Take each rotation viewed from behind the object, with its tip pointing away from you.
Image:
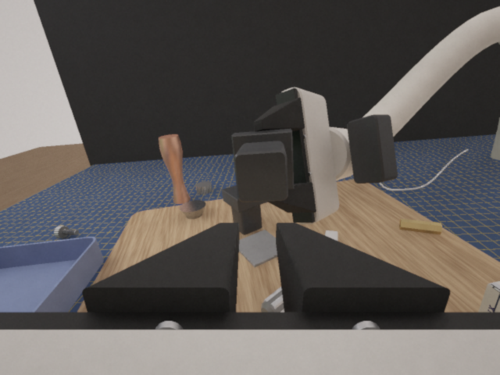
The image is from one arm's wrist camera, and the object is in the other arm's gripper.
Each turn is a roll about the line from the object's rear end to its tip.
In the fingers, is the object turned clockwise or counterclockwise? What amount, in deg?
5° counterclockwise

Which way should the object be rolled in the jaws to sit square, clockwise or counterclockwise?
Clockwise
